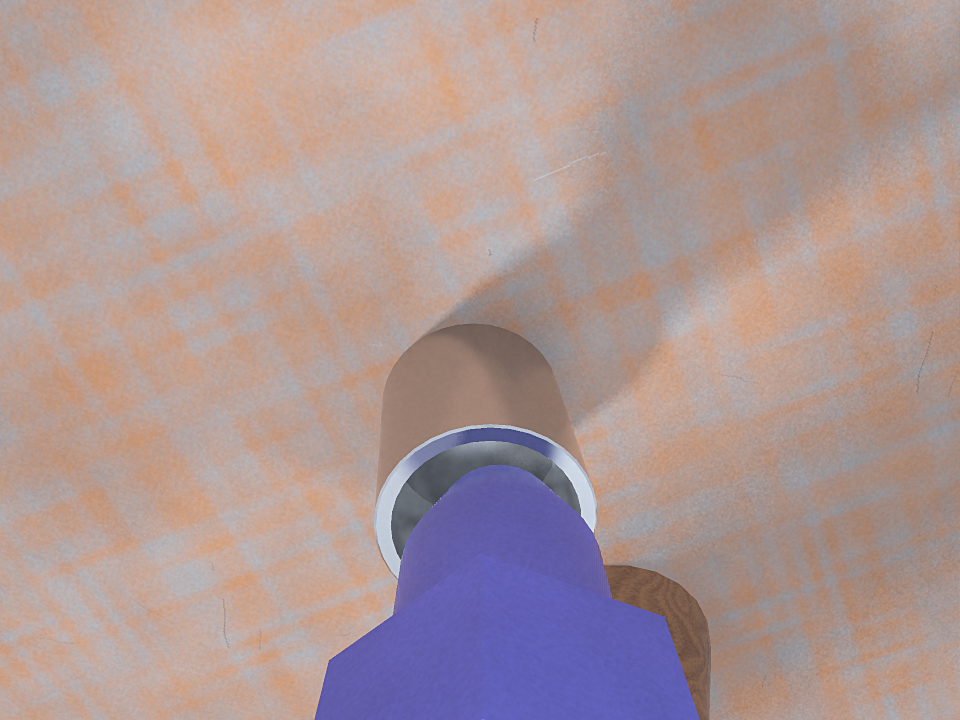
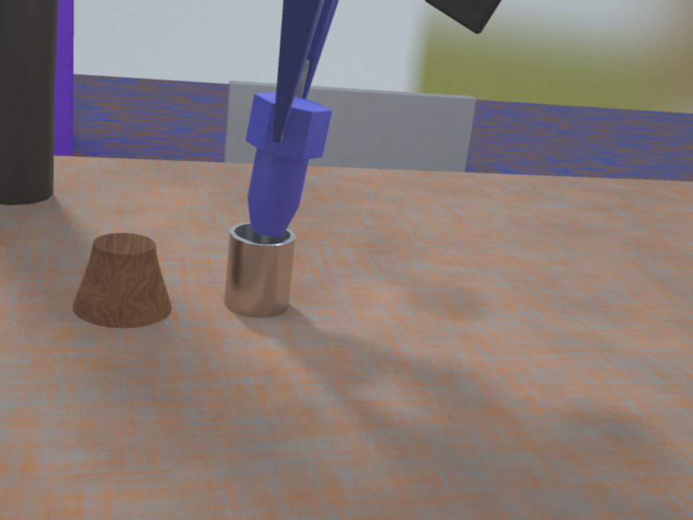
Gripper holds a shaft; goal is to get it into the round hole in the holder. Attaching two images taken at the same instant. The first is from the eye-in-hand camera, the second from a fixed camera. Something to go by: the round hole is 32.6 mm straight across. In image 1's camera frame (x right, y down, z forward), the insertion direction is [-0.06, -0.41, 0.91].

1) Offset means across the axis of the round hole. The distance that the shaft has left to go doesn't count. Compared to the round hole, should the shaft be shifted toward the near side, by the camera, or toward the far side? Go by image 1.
Toward the far side, 2.7 mm.

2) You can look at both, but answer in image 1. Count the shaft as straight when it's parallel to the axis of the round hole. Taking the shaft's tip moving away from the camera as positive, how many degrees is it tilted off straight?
6°

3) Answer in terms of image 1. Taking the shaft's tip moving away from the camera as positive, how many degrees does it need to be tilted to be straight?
-6°

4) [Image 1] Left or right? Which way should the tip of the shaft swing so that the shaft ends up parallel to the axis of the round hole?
left
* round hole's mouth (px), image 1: (486, 524)
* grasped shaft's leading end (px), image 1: (498, 517)
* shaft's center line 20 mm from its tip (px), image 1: (501, 582)
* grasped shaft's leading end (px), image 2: (267, 230)
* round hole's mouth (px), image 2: (262, 232)
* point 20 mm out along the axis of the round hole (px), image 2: (265, 200)
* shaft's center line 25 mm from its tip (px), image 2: (275, 189)
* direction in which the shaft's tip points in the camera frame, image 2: [-0.22, 0.93, 0.30]
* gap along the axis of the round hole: 2.4 mm
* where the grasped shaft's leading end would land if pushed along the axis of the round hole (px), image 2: (266, 234)
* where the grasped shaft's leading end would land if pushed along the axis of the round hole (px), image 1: (497, 509)
